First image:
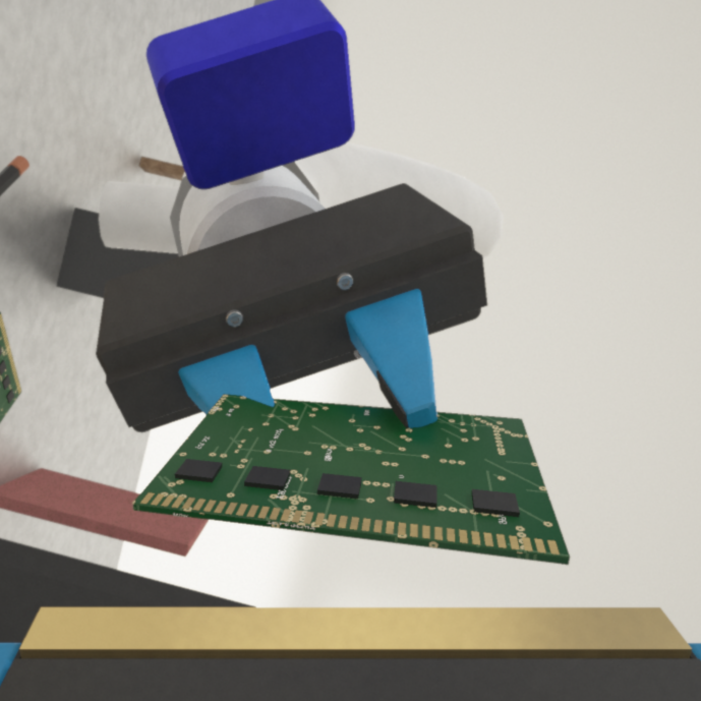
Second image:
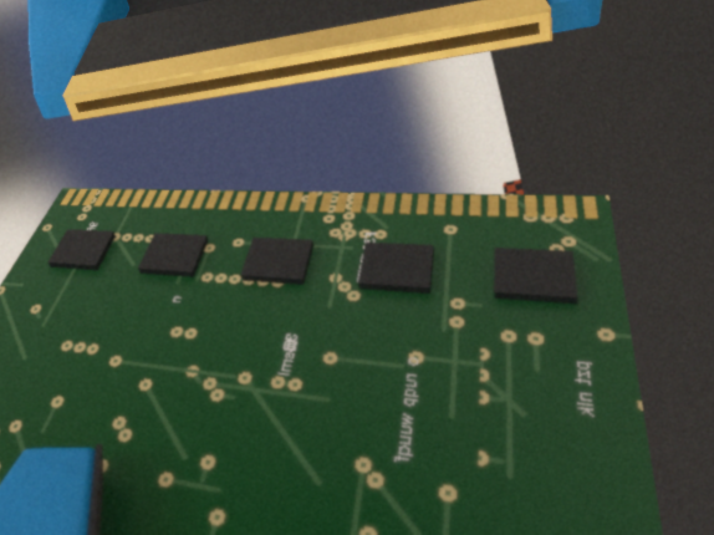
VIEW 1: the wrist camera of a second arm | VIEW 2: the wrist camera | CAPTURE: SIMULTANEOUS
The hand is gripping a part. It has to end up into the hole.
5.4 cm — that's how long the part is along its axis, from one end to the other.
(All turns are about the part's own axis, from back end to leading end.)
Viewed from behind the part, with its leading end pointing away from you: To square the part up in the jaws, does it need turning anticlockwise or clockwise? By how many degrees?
clockwise, 18 deg
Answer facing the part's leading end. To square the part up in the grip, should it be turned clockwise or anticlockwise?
anticlockwise
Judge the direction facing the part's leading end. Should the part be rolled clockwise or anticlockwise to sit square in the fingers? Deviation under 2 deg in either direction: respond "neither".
anticlockwise
